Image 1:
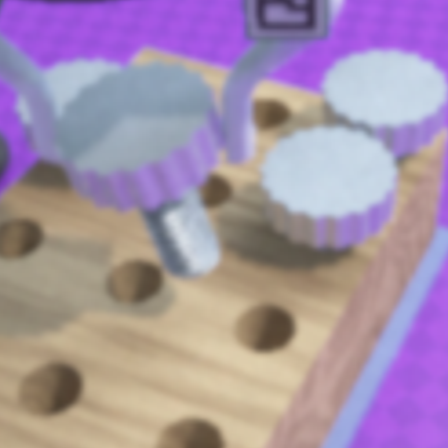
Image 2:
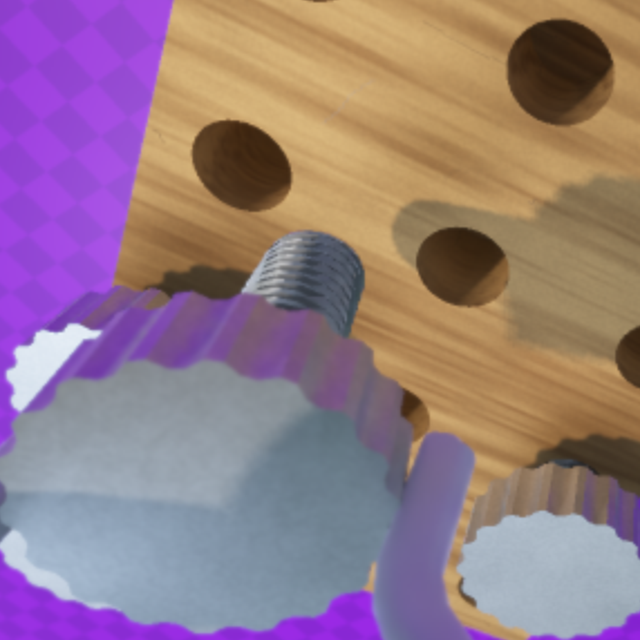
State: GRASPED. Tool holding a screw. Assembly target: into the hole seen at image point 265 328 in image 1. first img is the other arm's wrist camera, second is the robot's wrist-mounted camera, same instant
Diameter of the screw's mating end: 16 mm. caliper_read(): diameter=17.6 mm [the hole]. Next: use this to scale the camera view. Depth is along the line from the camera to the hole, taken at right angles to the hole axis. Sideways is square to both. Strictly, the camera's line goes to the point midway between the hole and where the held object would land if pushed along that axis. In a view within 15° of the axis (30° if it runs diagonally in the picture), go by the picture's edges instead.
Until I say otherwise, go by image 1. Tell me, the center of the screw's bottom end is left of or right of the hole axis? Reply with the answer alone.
Left

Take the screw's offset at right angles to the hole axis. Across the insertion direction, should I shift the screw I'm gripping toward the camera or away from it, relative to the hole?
I should shift it toward the camera.

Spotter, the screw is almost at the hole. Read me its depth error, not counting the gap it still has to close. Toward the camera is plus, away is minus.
-11.1 mm

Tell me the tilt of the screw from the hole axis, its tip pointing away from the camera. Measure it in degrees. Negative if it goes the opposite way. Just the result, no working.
1

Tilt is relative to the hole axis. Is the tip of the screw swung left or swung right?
It's swung right.

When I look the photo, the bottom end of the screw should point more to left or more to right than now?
left
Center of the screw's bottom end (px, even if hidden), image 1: (191, 258)
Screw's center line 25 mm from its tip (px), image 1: (164, 192)
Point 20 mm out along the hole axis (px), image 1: (262, 279)
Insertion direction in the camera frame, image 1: [0.04, 0.66, 0.75]
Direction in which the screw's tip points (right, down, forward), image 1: [0.21, 0.62, 0.75]
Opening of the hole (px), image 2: (242, 167)
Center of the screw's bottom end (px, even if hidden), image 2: (315, 271)
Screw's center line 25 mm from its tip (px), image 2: (273, 364)
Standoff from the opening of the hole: 18.9 mm
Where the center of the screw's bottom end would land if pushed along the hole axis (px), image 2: (355, 218)
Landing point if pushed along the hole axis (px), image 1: (198, 304)
